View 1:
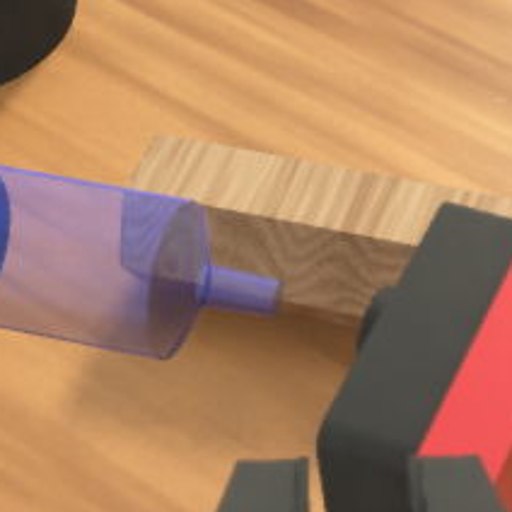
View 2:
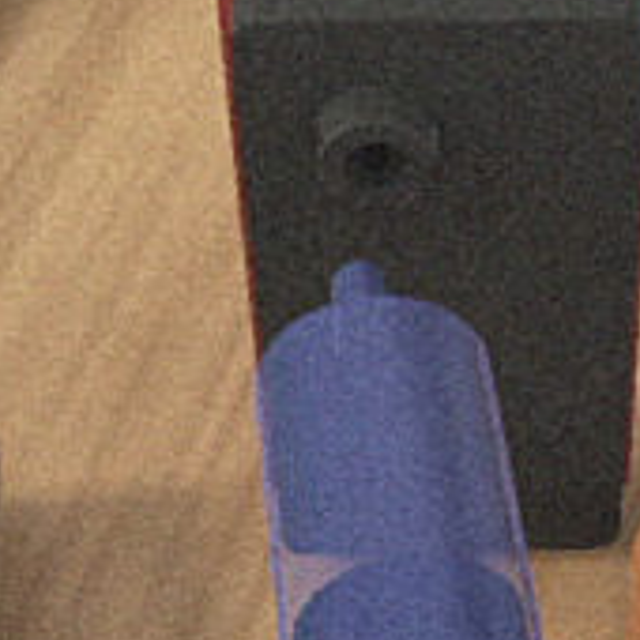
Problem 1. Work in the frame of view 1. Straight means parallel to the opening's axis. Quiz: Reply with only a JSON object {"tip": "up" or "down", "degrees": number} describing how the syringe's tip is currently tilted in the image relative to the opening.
{"tip": "up", "degrees": 5}
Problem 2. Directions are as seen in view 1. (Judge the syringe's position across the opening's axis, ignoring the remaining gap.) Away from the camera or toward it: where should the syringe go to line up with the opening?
Toward it
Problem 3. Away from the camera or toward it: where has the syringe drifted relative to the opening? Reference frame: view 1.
Away from it
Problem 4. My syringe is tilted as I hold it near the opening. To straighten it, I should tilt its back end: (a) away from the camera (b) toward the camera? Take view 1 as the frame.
a
